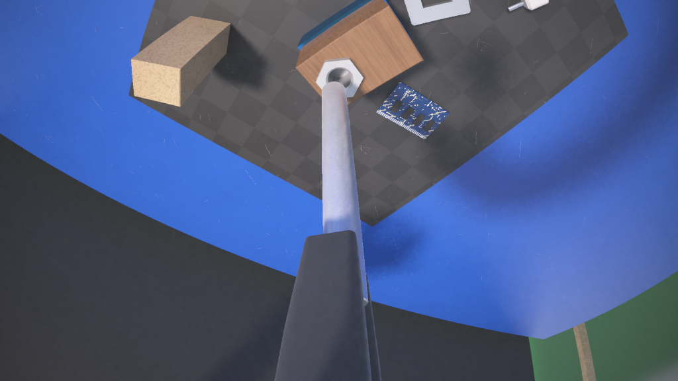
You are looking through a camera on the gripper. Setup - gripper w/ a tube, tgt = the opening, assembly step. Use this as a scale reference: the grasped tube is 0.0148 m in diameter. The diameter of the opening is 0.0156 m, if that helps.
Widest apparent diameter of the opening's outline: 24 px
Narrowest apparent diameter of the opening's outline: 21 px
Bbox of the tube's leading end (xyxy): [321, 81, 345, 101]
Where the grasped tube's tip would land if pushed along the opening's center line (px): [333, 81]
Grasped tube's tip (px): [333, 91]
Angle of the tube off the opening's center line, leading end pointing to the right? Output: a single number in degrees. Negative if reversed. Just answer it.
-1
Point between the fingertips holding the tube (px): [338, 260]
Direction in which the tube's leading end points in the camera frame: [-0.04, -0.76, 0.65]
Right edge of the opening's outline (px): [351, 79]
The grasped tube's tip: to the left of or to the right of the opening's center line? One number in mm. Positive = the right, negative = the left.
-4
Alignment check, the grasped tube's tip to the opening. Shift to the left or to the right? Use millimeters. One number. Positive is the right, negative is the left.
4
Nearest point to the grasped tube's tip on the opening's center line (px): [340, 90]
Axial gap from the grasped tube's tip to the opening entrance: 17 mm
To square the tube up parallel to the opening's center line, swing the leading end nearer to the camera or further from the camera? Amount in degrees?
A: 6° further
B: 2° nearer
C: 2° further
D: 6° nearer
A
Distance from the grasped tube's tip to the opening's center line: 4 mm
